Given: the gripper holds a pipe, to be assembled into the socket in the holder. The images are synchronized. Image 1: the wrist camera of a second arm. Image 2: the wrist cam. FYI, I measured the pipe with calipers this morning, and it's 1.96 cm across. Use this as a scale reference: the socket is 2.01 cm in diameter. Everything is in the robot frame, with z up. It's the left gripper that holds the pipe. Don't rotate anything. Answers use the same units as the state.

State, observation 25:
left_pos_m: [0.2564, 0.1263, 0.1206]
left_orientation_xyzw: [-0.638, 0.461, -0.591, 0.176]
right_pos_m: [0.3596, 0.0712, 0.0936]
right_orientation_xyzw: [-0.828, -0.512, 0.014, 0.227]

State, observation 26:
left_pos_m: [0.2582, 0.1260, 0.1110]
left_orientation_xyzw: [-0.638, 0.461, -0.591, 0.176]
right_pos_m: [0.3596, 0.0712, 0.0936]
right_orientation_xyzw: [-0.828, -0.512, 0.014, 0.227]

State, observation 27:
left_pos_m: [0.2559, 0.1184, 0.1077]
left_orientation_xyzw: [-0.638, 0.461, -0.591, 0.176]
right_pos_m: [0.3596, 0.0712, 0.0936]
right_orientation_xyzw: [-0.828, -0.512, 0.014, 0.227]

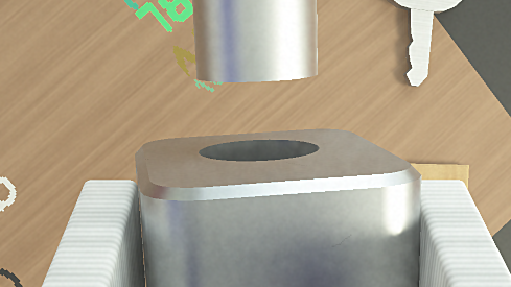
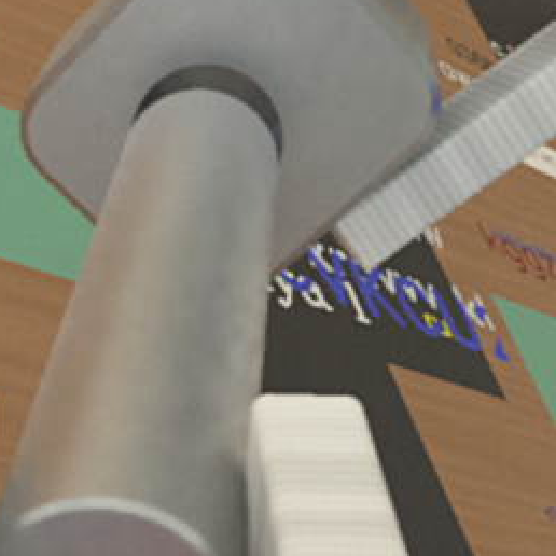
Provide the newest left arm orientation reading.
[-0.638, 0.461, -0.591, 0.176]
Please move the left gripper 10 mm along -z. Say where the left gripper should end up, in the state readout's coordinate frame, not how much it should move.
[0.2559, 0.1184, 0.0977]
